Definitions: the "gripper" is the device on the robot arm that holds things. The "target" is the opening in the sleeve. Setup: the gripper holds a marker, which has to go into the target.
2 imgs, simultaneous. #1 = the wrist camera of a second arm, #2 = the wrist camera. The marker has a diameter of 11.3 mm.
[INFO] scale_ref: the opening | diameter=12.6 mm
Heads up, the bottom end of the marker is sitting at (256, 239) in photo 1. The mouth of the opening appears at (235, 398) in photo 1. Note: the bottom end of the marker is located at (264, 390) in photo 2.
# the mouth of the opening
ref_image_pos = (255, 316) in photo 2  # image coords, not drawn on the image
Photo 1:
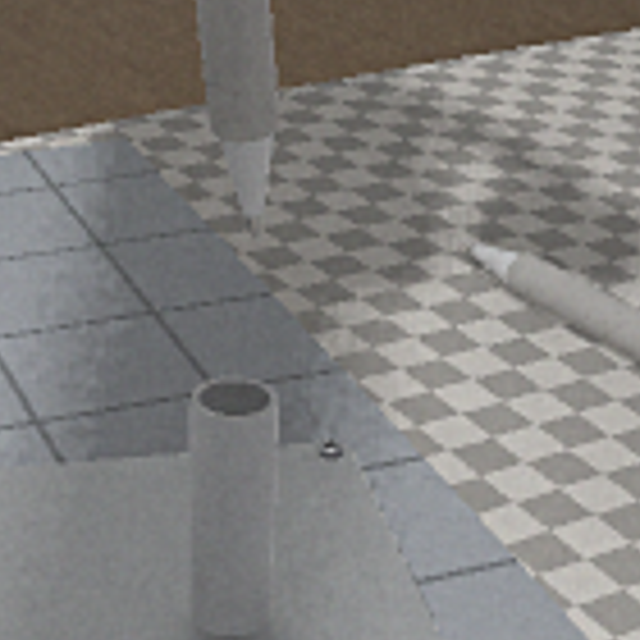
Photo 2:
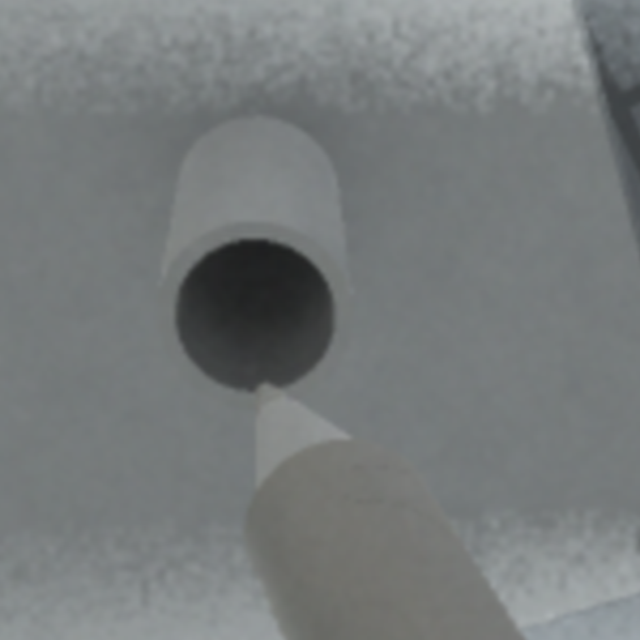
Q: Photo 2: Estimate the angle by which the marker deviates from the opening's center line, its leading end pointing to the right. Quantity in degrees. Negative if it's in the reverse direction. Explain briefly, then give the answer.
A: Leading end at (264, 390)
30 mm back along its center line: (368, 581)
If it were straight, that would be at (263, 546)
The difference has a component of 103.0 px to the right
At about 18.14 px/mm, that's 103.0 / 18.14 = 5.7 mm
Its back end leans asin(5.7 / 30) = 11° that way, so its leading end points to the left
=> -11

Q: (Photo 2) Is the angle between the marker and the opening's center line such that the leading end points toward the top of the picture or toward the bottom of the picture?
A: Up

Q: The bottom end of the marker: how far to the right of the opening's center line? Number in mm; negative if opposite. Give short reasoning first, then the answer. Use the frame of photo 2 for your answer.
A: Leading end at (264, 390), opening at (255, 316)
Gap along the axis ≈ 30.9 mm
Pushed straight in, it lands at (265, 278)
Its miss has a component of 12.1 px to the right
Scale that way ≈ 12.83 px/mm
Offset = 12.1 / 12.83 = 0.9 mm
=> +0.9

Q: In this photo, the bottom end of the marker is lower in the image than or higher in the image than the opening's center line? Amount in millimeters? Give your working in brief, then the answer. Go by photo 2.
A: Leading end at (264, 390), opening at (255, 316)
Gap along the axis ≈ 30.9 mm
Pushed straight in, it lands at (265, 278)
Its miss has a component of 37.3 px toward the top of the picture
Scale that way ≈ 12.29 px/mm
Offset = 37.3 / 12.29 = 3.0 mm
=> Higher, 3.0 mm
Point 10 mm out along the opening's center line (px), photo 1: (236, 347)
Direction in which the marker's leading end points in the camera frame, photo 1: [0.12, 0.74, 0.66]
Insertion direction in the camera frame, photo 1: [0.01, 0.86, 0.52]
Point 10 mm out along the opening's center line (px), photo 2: (255, 350)
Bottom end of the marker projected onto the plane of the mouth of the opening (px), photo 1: (252, 401)

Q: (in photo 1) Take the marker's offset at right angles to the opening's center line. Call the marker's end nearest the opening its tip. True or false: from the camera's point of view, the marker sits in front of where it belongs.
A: True
